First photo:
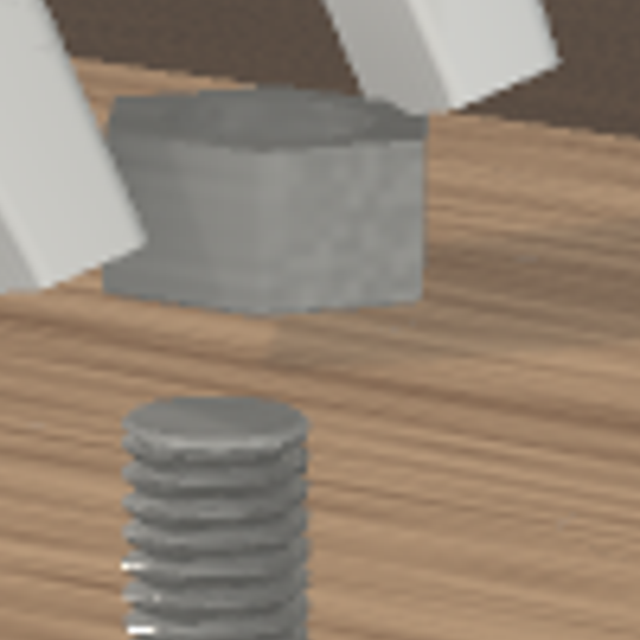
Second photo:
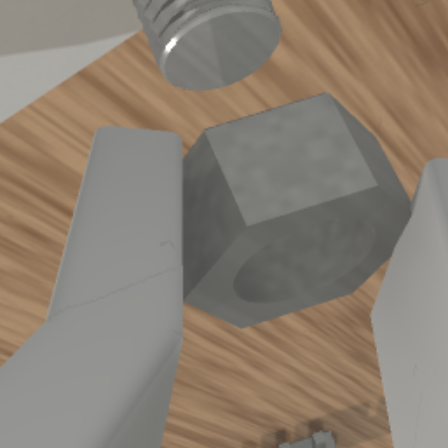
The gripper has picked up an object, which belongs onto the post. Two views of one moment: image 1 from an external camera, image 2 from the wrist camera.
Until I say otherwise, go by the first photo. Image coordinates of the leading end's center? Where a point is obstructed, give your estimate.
[264, 281]
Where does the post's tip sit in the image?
[215, 416]
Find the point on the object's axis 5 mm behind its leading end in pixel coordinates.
[266, 185]
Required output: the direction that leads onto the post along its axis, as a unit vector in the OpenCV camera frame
[0.03, 0.98, 0.18]
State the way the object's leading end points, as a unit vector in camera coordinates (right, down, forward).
[0.01, 0.99, 0.16]
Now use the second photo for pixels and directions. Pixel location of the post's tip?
[221, 52]
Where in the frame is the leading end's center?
[260, 169]
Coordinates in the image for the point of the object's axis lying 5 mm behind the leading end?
[285, 223]
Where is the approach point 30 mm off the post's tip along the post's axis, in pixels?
[375, 413]
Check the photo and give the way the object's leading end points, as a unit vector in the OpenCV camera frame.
[-0.29, -0.80, 0.53]
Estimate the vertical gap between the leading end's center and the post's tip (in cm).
0.81
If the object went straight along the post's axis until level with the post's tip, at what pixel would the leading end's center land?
[226, 87]
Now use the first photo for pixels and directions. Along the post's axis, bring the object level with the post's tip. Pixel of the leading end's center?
[265, 435]
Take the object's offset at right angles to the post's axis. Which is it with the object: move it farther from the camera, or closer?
Move it farther from the camera, 3.9 mm.
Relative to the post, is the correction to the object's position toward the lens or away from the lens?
Away from the lens
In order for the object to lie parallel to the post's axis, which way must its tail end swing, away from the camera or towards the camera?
Towards
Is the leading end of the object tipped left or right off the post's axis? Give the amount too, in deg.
1.2° left
